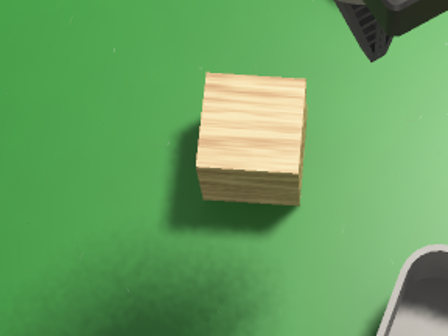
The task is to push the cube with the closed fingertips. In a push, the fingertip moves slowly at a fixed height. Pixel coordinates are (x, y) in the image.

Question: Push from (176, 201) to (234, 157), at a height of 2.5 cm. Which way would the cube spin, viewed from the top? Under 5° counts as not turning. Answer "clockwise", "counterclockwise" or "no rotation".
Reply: no rotation
